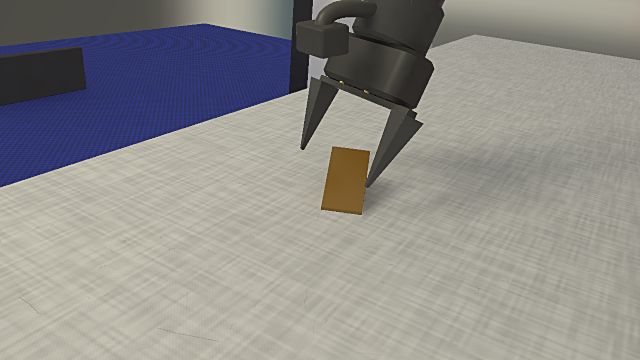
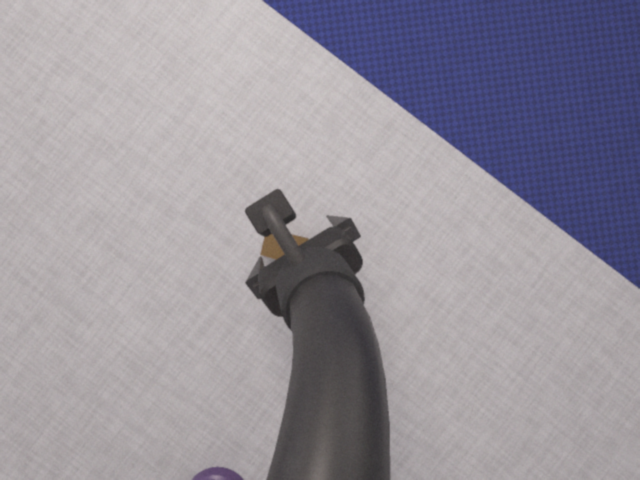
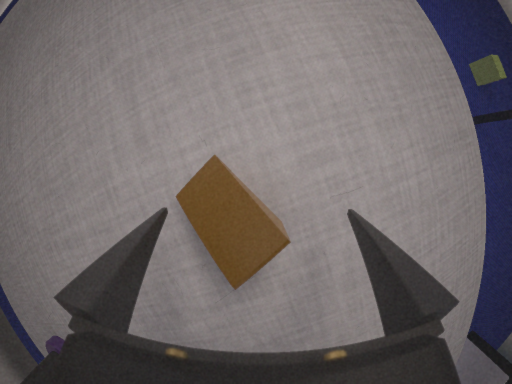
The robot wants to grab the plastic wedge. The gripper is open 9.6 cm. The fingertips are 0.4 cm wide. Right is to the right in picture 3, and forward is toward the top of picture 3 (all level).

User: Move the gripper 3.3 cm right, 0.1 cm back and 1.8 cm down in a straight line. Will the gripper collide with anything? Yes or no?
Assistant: Yes
